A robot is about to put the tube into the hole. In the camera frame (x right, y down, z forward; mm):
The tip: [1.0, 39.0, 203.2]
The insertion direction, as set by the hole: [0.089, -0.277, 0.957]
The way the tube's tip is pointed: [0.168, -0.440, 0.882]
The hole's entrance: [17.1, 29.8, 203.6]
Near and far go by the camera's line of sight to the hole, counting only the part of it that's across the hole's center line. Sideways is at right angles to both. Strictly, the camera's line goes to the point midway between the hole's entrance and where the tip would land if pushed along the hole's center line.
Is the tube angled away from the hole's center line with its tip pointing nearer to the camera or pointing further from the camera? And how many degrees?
10.6 degrees nearer
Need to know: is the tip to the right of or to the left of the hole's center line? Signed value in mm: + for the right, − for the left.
-15
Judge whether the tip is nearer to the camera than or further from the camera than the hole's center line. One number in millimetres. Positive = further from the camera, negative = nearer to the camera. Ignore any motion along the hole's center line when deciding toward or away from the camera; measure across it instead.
10
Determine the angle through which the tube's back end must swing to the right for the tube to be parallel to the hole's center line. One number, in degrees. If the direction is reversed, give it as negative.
3.8
